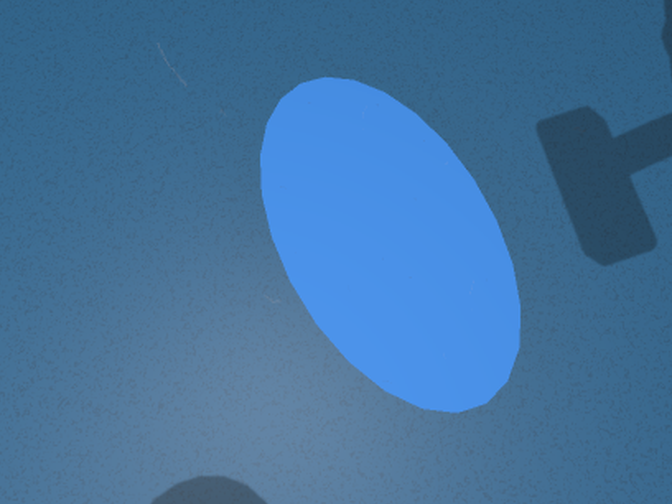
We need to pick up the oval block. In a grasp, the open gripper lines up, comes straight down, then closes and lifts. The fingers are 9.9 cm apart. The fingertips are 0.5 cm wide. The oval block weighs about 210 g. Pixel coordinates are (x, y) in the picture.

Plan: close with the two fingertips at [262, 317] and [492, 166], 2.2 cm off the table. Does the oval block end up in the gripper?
Yes.
